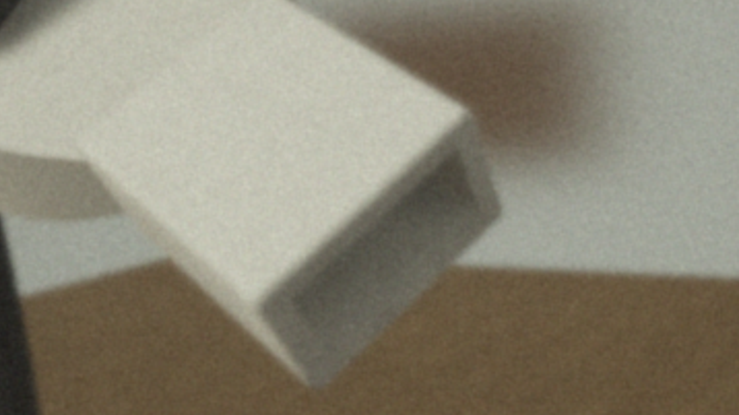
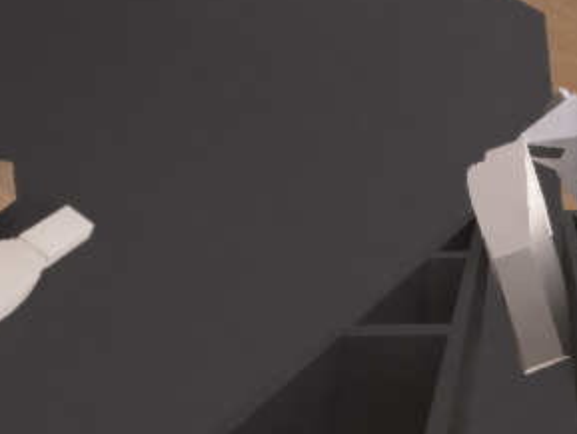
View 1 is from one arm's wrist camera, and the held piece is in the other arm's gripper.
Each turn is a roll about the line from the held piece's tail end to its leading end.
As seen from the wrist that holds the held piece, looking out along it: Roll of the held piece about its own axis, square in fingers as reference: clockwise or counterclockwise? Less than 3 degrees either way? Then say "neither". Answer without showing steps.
counterclockwise

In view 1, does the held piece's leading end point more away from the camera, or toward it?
toward
